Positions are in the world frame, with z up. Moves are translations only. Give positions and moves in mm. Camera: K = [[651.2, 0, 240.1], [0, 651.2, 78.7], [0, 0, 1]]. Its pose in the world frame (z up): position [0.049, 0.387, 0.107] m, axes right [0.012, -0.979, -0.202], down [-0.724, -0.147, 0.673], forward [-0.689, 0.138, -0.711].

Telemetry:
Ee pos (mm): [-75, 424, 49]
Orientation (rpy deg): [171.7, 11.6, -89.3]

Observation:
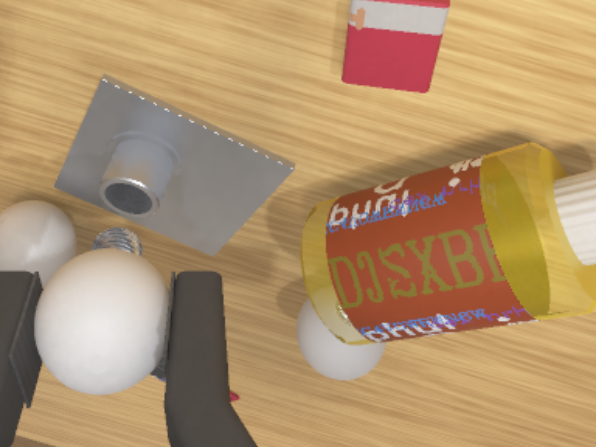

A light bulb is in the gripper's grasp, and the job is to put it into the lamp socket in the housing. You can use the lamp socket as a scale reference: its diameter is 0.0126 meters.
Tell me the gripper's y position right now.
424
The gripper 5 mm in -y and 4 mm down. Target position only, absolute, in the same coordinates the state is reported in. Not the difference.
[-75, 419, 45]
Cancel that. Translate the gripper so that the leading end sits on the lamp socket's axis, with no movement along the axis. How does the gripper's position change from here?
[0, 2, 0]
